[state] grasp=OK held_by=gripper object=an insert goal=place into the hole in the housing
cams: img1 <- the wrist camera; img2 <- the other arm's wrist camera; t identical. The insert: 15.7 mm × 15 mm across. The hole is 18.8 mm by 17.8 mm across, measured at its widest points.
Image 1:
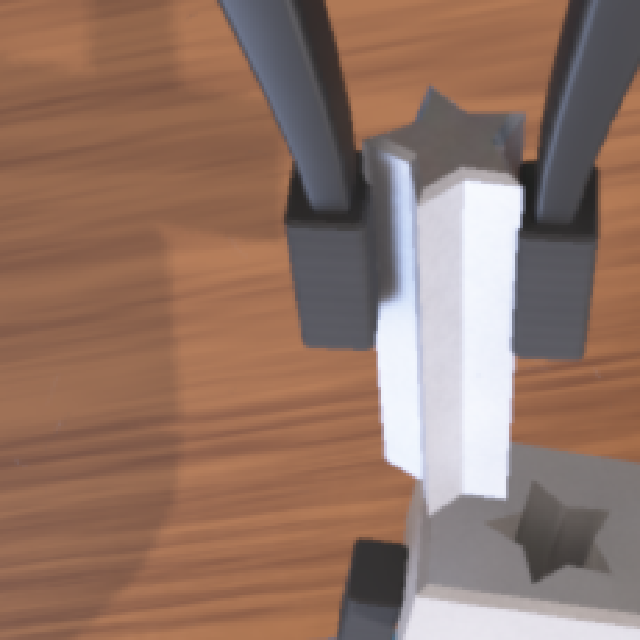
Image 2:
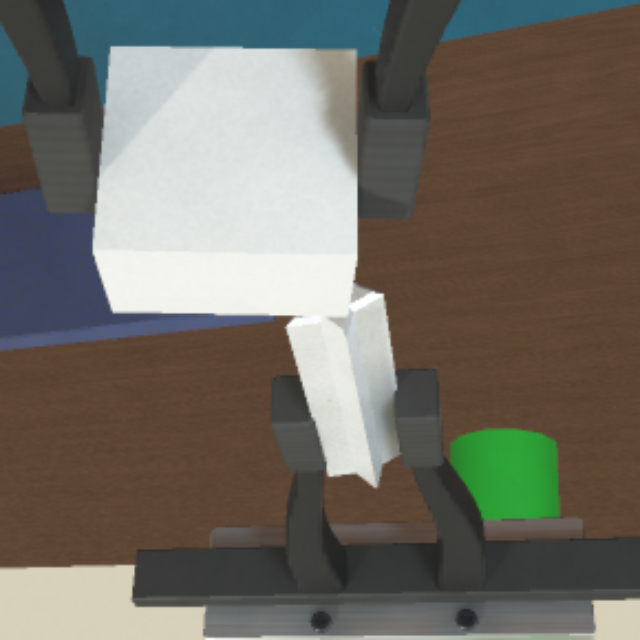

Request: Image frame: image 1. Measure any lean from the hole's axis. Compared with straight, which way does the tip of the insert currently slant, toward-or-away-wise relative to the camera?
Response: Away from the camera

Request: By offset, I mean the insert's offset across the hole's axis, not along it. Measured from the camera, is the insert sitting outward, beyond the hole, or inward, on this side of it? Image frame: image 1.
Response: Inward

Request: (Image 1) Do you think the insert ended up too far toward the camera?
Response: Yes

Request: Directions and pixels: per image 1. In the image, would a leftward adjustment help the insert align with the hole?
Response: No

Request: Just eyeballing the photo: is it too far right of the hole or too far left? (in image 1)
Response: It's too far left.

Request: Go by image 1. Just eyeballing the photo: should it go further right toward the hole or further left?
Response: It should go further right.

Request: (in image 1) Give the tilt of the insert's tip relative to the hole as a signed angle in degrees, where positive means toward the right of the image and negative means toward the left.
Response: +7°

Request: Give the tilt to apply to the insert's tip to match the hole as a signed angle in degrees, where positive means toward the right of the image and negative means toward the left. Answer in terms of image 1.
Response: -7°

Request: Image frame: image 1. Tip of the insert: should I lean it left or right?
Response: Left.
